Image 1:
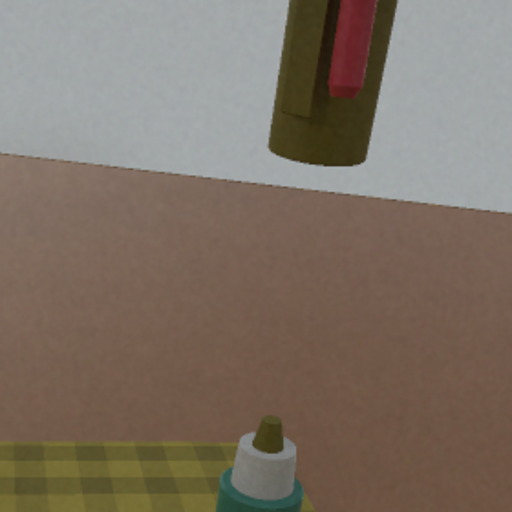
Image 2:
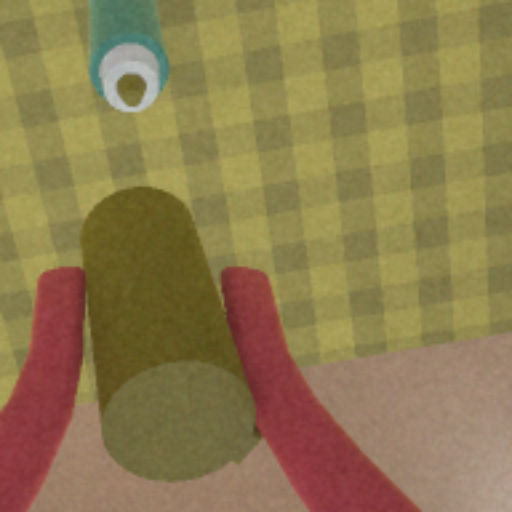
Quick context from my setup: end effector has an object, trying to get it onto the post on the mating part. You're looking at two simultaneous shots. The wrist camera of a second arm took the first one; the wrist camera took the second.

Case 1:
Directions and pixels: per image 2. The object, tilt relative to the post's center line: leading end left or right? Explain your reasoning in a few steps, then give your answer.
Leading end at (138, 236)
30 mm back along its center line: (165, 363)
If it were straight, that would be at (149, 364)
The difference has a component of 16.4 px right
At about 7.85 px/mm, that's 16.4 / 7.85 = 2.1 mm
Its back end leans asin(2.1 / 30) = 4° that way, so its leading end points left
So: left
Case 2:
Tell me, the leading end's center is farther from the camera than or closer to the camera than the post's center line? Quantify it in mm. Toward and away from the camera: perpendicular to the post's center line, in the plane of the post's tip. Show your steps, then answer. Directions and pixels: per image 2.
Image 2: leading end at (138, 236), post at (132, 98)
Image 1: leading end at (316, 153), post at (272, 419)
Let g be the gap along the axis, d the offset away from image 2's camera, and s the offset to the right in image 2
s ≈ -1.4 mm
In image 2 it looks 21.7 mm out along the axis: 0.41 g + 0.91 d + 0.01 s = 21.7
In image 1 it looks 50.2 mm out along the axis: 0.9 g - 0.11 d - 0.42 s = 50.2
Solving: g = 55.0 mm, d = -0.9 mm
So: closer, 0.9 mm
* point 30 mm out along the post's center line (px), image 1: (293, 283)
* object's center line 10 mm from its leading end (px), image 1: (325, 99)
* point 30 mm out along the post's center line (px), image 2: (139, 165)
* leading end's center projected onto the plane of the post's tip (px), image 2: (125, 95)
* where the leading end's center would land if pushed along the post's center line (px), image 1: (274, 416)
